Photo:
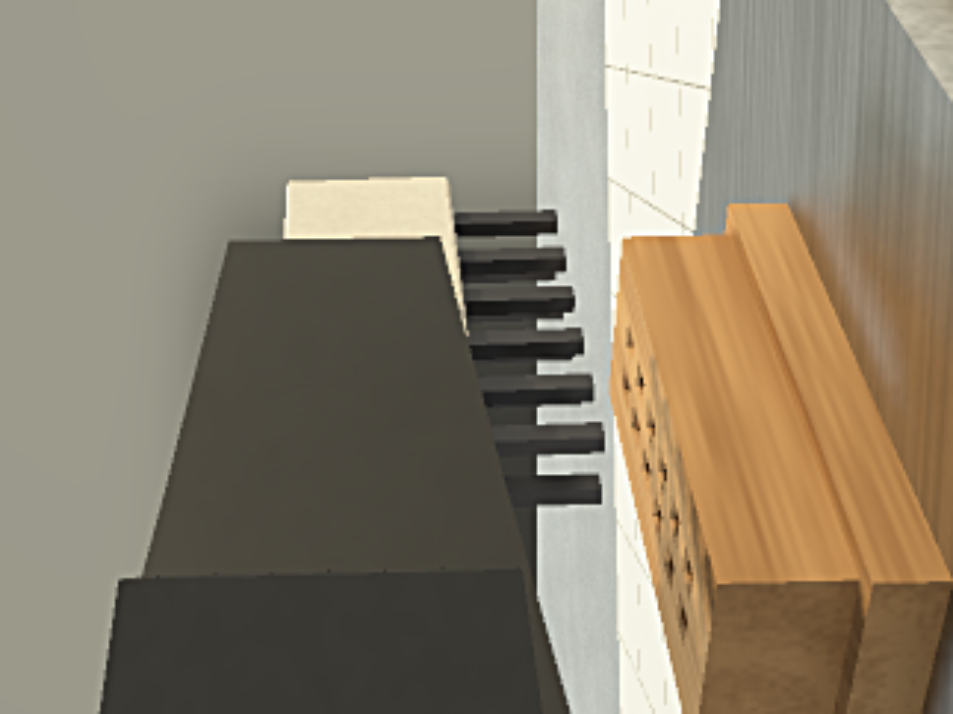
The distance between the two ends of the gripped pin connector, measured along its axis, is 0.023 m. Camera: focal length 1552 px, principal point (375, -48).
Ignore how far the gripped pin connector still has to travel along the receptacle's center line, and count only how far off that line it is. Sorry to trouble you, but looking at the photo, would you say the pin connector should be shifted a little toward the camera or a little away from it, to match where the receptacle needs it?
away
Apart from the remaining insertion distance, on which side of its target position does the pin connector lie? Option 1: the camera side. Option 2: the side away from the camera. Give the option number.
1
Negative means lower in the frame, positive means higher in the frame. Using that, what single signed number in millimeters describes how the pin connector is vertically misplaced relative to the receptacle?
+10 mm
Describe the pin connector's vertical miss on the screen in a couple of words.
Too far up
